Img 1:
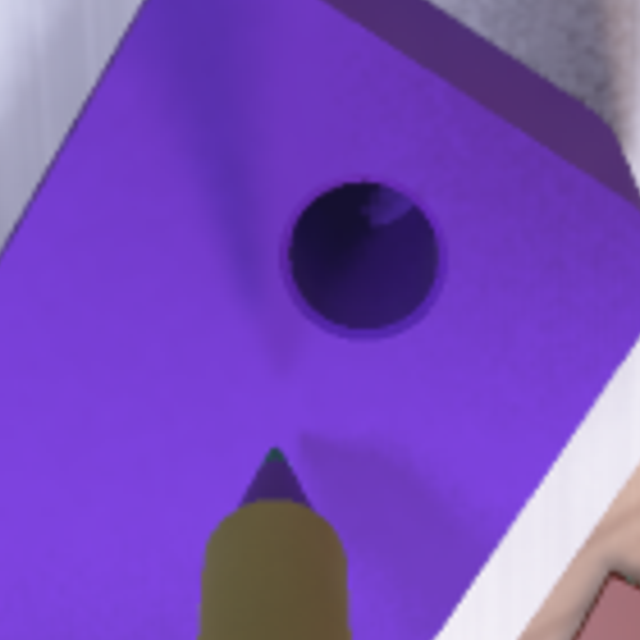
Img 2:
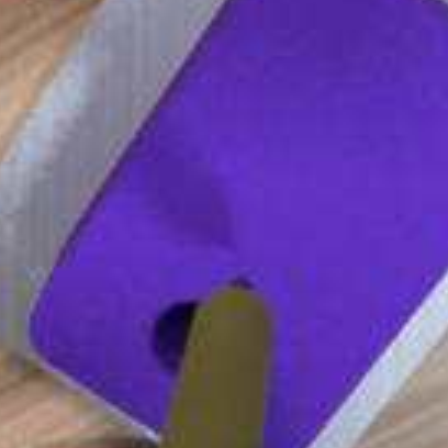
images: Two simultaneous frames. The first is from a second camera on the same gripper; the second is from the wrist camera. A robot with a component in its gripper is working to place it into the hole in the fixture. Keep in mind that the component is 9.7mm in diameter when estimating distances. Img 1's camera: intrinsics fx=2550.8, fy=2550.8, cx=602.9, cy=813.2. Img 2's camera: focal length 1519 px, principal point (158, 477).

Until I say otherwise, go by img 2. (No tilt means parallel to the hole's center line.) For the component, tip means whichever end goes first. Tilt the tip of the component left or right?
Left

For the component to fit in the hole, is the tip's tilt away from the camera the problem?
Yes

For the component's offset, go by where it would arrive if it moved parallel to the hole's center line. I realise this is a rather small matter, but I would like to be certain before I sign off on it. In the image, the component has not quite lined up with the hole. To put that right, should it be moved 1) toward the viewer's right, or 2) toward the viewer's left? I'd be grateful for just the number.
2

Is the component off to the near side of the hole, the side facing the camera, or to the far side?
near
